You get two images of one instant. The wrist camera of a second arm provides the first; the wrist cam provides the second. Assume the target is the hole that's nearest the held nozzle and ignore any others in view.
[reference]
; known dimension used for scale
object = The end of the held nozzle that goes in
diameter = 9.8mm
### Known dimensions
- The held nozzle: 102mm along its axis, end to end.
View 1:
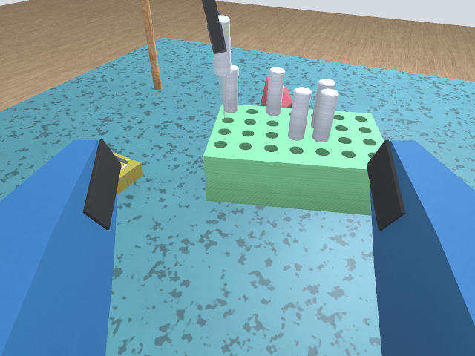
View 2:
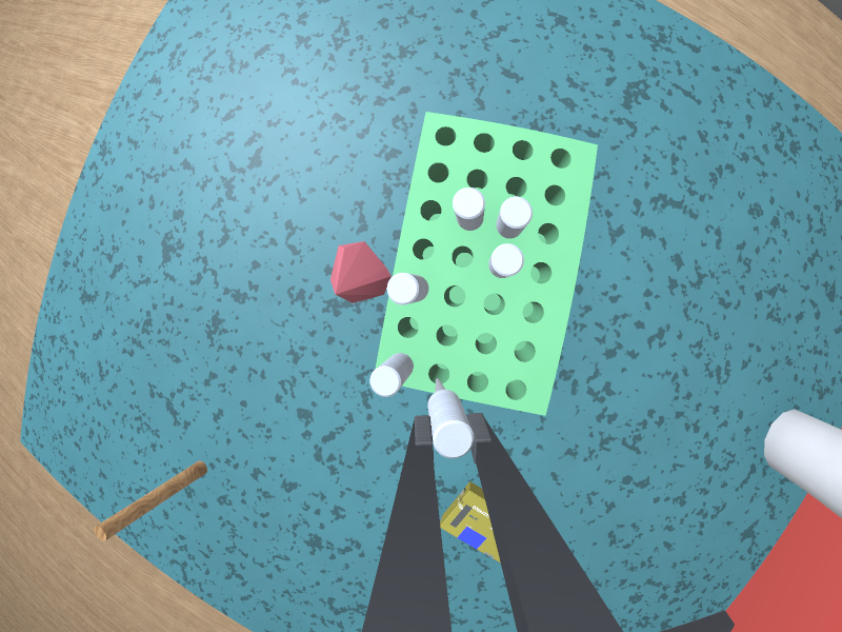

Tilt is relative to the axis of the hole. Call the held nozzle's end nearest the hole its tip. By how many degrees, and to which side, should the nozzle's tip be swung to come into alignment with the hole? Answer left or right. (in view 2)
9 degrees, right
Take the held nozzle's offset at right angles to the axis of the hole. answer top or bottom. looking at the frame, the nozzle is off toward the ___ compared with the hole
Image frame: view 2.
bottom
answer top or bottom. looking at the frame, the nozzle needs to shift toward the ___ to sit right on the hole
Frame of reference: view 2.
top
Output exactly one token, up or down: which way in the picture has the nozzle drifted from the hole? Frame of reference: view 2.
down
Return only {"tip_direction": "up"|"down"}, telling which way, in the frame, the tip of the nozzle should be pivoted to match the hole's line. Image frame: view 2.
{"tip_direction": "down"}
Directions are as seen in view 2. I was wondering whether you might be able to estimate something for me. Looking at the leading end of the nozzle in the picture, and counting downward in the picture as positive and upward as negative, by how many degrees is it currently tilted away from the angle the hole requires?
-2°
